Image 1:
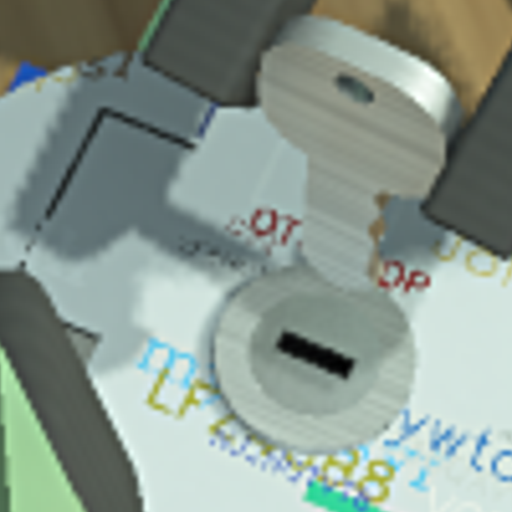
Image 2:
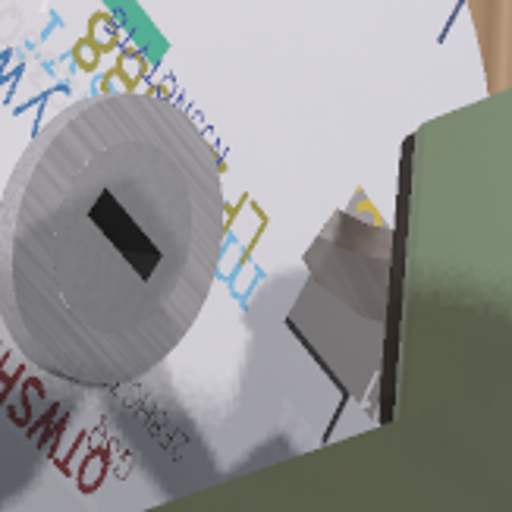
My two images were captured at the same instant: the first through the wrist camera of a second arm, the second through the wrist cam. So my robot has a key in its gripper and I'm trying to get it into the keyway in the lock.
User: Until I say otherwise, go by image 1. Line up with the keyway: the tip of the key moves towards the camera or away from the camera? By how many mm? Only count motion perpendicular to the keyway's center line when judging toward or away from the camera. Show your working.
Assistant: Image 1: tip at (341, 275), keyway at (315, 354)
Image 2: tip at (317, 256), keyway at (125, 235)
Let g be the gap along the axis, d the offset away from image 1's camera, and s the offset to the right in image 1
s ≈ 1.1 mm
In image 1 it looks 8.5 mm out along the axis: 0.38 g + 0.93 d = 8.5
In image 2 it looks 13.6 mm out along the axis: 0.68 g - 0.25 d - 0.69 s = 13.6
Solving: g = 21.3 mm, d = 0.4 mm
Answer: Towards, 0.4 mm
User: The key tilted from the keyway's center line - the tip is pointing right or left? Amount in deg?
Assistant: Right, 3°
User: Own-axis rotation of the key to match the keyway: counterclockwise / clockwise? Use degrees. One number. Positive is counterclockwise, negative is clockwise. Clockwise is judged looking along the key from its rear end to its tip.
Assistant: 5
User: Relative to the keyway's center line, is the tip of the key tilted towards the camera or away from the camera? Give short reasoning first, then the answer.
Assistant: Tip at (341, 275)
30 mm back along its center line: (358, 122)
If it were straight, that would be at (368, 145)
The difference has a component of 21.7 px away from the camera
At about 9.72 px/mm, that's 21.7 / 9.72 = 2.2 mm
Its rear end leans asin(2.2 / 30) = 4° that way, so its tip points towards the camera
Answer: Towards
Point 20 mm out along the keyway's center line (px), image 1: (329, 282)
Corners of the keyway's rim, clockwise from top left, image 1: (283, 328), (356, 360), (347, 380), (273, 349)
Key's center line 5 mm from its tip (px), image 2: (372, 268)
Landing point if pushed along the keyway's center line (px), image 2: (114, 235)
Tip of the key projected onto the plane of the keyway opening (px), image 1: (325, 352)
